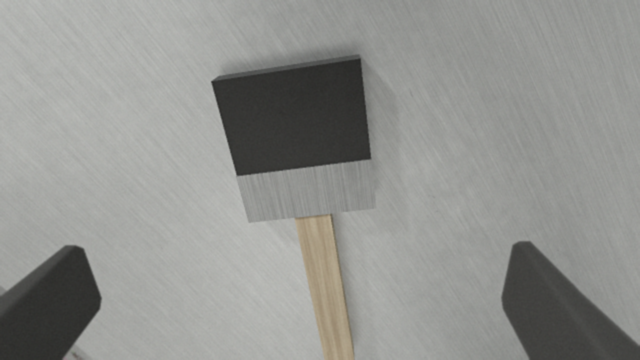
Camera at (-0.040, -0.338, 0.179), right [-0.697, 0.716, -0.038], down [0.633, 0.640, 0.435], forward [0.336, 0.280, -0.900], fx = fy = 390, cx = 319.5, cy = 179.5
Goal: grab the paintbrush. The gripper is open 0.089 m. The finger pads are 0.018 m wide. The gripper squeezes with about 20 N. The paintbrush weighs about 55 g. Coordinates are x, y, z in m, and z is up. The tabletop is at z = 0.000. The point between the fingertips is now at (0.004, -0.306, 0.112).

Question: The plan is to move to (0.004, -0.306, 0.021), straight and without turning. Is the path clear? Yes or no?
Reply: Yes
